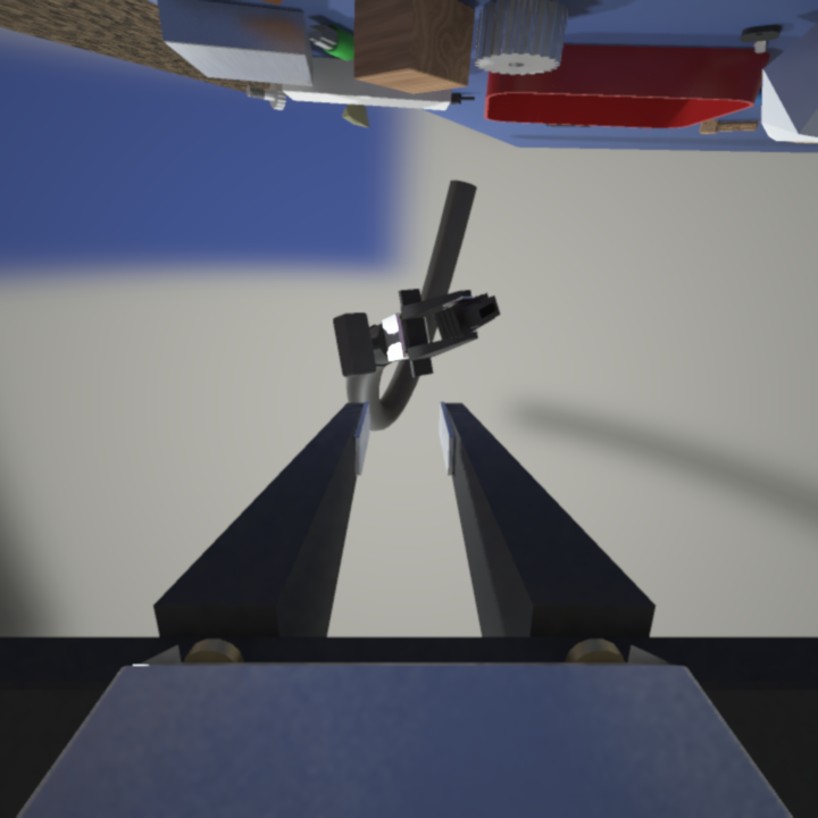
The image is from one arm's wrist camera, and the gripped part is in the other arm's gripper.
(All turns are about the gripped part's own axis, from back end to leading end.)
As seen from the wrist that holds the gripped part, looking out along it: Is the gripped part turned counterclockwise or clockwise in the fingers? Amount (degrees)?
Clockwise, 14.5°
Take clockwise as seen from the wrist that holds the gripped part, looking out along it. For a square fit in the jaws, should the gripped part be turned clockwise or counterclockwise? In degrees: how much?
Counterclockwise, 14.5°
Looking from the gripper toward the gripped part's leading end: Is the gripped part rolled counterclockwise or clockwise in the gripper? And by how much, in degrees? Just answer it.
Clockwise, 14.5°
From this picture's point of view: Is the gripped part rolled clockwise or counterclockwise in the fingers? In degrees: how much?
Counterclockwise, 14.5°
